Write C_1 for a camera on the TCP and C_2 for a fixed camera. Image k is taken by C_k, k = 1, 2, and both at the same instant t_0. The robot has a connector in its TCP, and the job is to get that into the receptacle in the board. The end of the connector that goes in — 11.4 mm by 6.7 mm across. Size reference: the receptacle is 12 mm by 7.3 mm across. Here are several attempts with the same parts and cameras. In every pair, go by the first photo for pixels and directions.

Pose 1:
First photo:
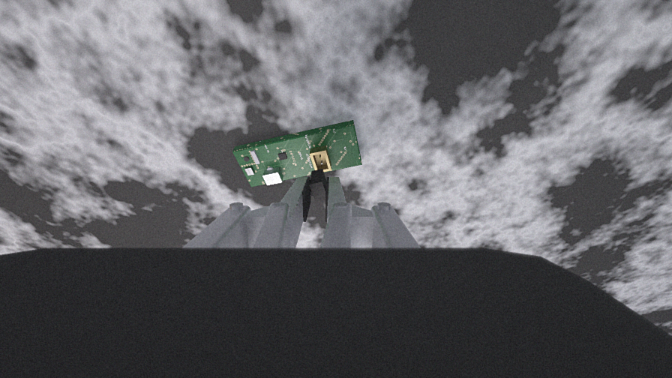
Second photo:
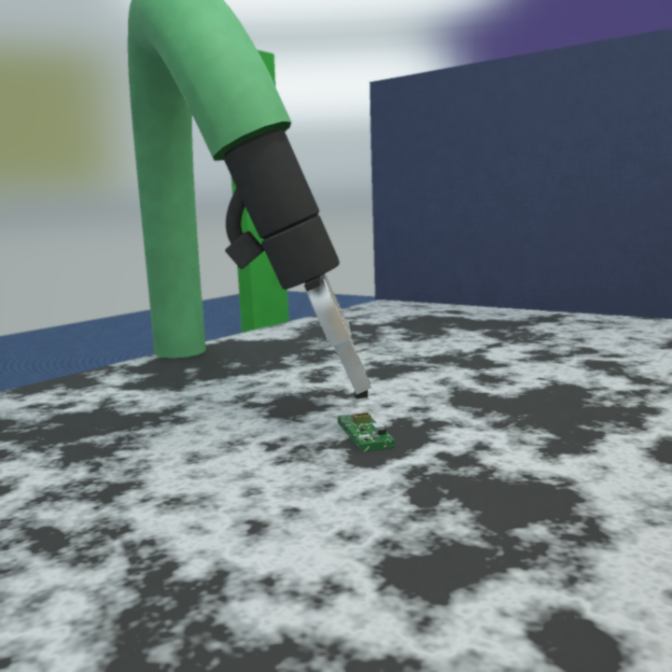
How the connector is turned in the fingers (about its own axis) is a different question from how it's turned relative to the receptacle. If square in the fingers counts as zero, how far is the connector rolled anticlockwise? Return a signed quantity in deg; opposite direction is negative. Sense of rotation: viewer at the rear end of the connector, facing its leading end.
13
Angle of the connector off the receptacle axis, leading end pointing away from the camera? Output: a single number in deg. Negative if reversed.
0
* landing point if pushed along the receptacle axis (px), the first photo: (320, 162)
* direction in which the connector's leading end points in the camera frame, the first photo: [0.00, -0.61, 0.79]

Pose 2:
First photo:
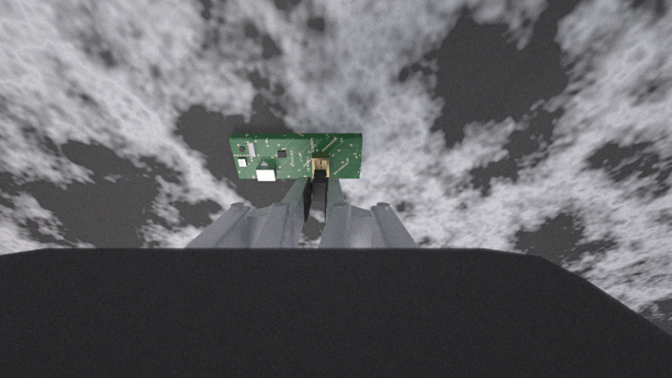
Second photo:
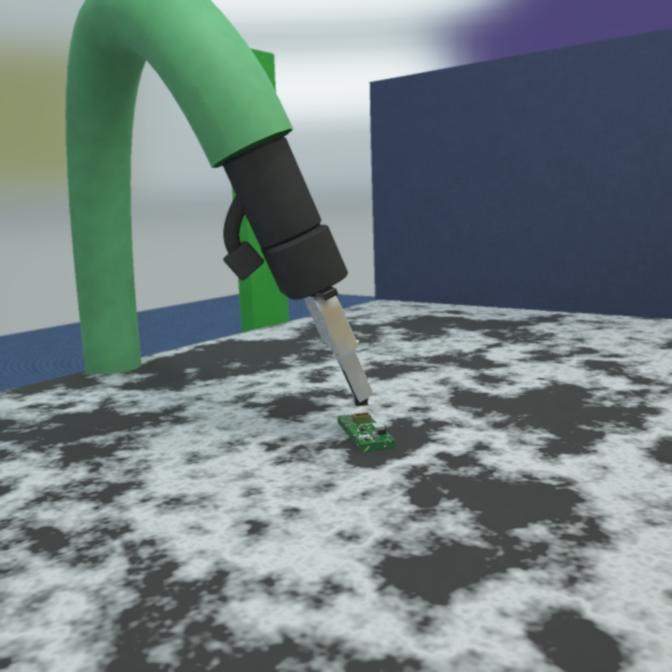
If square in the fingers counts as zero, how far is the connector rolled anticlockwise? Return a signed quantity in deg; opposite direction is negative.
0
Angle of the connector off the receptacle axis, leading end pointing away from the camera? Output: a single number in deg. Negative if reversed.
0
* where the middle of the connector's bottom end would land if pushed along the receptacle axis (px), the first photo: (320, 168)
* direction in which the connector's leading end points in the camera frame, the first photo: [0.00, -0.61, 0.79]

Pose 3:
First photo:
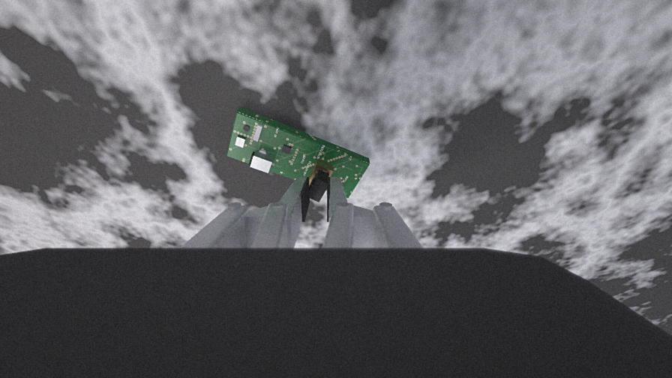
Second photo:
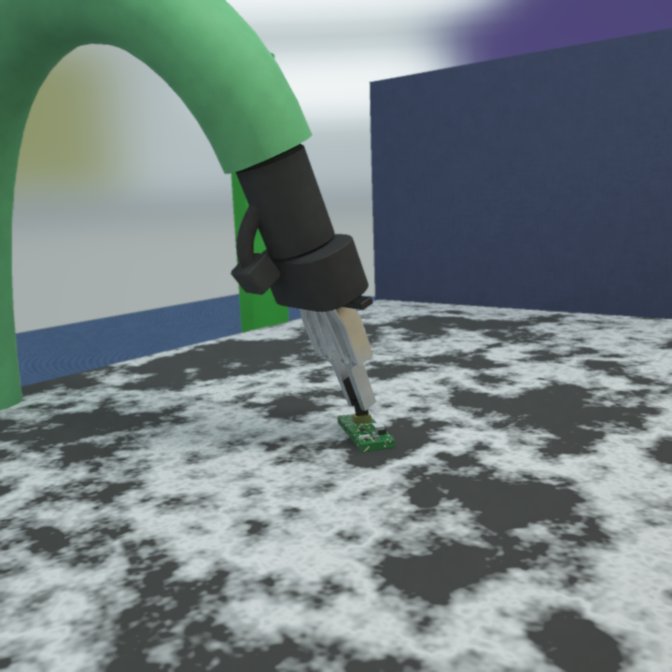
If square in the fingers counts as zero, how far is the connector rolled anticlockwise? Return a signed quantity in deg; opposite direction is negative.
-27
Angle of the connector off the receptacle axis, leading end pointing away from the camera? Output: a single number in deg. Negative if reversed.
8
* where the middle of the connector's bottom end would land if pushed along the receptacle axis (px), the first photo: (319, 178)
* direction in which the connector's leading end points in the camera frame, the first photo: [0.02, -0.49, 0.87]

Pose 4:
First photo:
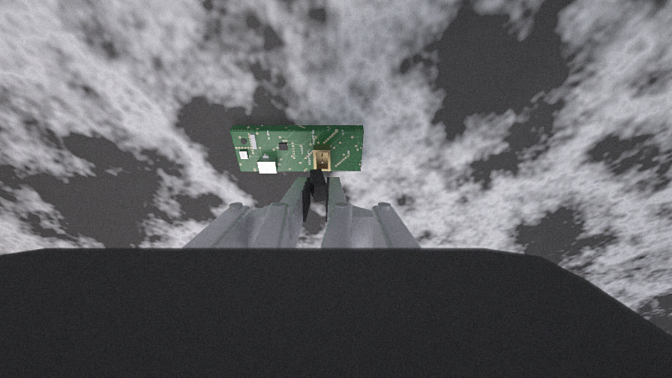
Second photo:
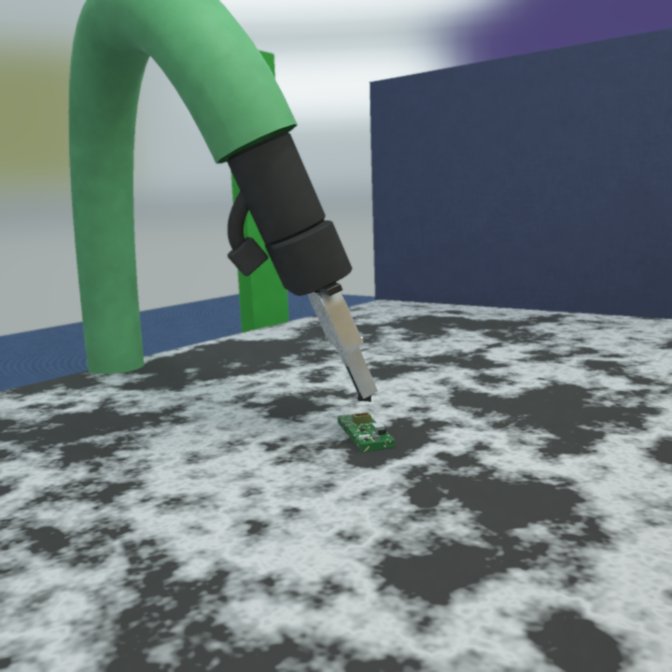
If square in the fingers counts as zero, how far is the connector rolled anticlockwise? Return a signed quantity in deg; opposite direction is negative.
-4
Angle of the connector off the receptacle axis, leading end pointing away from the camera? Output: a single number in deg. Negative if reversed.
-10
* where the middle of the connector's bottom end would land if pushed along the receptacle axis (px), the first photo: (316, 163)
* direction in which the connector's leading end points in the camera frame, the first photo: [-0.26, -0.73, 0.63]

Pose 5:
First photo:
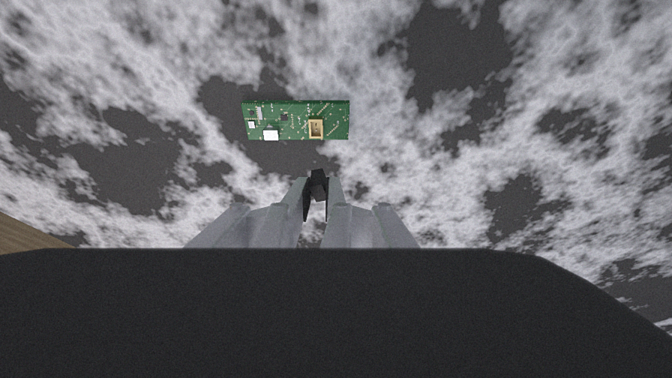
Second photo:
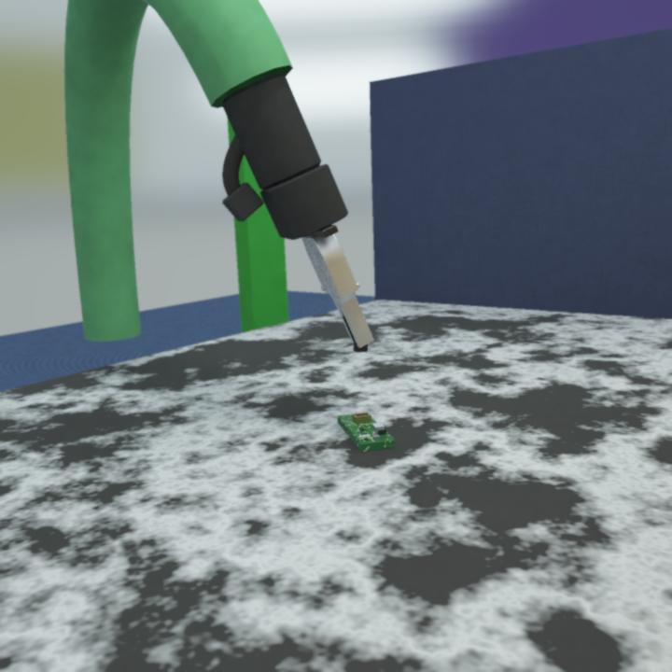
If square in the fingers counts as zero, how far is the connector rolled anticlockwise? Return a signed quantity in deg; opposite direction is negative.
16
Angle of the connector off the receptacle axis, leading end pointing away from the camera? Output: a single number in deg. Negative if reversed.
-9
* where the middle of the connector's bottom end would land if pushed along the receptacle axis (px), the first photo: (322, 131)
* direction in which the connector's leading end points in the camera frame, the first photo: [0.01, -0.72, 0.69]
